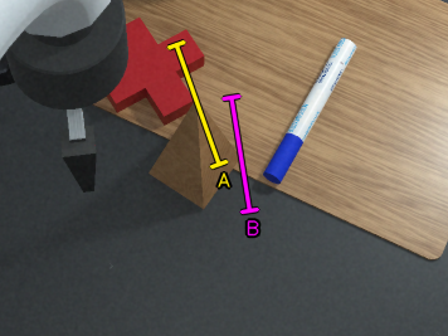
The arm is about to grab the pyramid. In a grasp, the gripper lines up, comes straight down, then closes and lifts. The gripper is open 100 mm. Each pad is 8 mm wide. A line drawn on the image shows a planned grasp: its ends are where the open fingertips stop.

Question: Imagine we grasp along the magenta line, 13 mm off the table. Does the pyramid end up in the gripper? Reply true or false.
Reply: false
